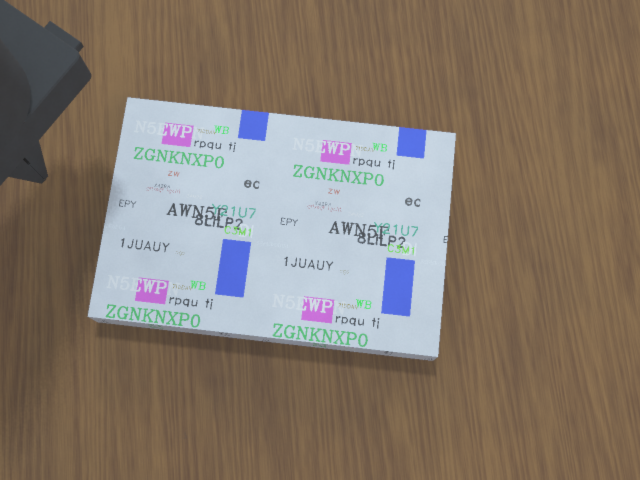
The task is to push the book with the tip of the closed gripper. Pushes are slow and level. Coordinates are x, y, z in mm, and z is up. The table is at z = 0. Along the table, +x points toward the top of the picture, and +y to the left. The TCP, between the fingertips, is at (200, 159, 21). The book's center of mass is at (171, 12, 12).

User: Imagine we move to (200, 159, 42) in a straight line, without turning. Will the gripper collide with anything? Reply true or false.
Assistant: false
